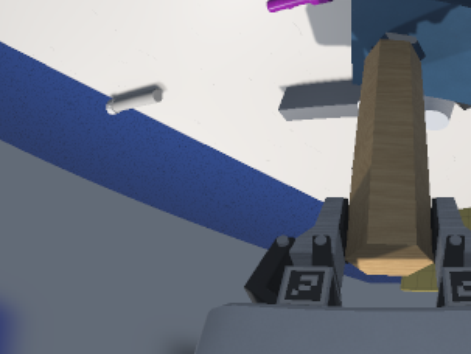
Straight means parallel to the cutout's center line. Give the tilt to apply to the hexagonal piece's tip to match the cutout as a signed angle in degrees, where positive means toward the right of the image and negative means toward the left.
+6°
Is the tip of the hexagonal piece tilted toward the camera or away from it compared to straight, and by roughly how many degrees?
Away from the camera, 12°
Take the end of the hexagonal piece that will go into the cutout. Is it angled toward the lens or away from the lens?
Away from the lens
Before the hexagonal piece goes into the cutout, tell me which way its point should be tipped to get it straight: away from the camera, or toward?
Toward
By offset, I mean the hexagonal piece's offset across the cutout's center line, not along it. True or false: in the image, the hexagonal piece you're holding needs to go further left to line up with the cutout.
False
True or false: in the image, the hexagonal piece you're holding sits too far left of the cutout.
True
